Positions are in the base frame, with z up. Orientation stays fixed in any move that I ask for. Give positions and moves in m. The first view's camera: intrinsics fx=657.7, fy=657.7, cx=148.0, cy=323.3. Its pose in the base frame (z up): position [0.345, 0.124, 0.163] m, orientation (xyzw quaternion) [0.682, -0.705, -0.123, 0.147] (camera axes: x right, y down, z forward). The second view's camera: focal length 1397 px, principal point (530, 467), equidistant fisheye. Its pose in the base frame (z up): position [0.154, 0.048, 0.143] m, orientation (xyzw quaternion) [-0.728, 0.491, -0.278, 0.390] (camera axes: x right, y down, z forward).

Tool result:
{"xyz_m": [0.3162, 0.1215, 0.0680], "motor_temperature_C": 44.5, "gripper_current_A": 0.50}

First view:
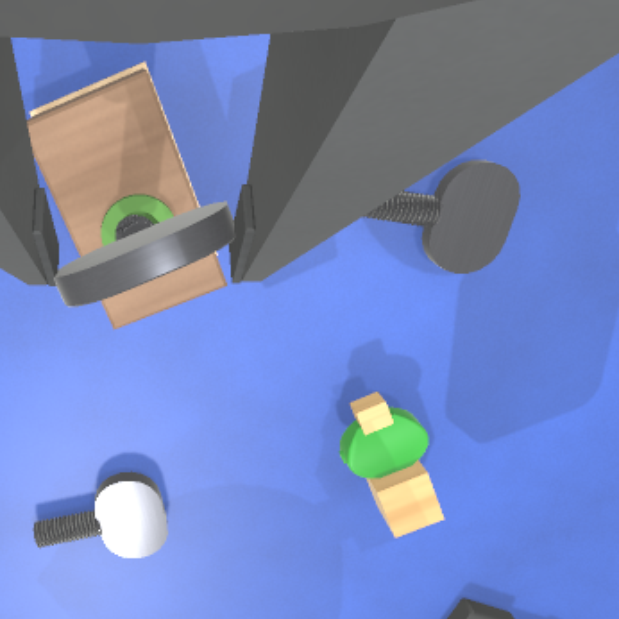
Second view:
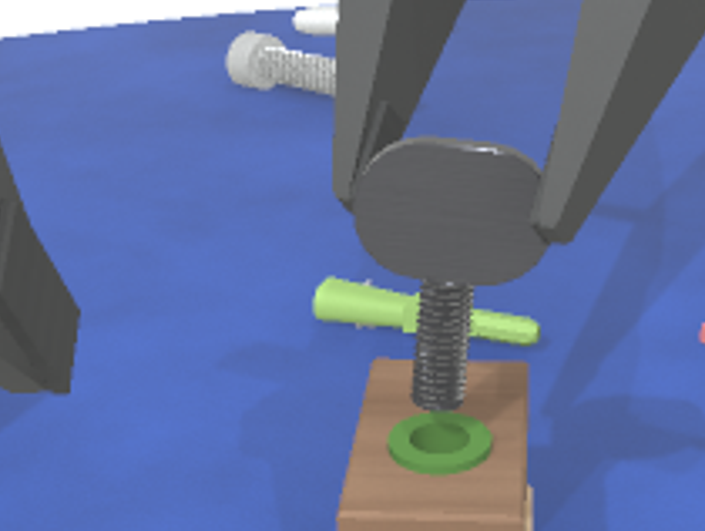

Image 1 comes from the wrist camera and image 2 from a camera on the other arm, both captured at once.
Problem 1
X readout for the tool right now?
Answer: 0.3162
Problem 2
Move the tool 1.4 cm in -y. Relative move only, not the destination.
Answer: [0.0000, -0.0140, 0.0000]
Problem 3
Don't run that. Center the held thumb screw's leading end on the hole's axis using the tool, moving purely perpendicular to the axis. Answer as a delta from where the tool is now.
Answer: [-0.0011, -0.0009, 0.0000]
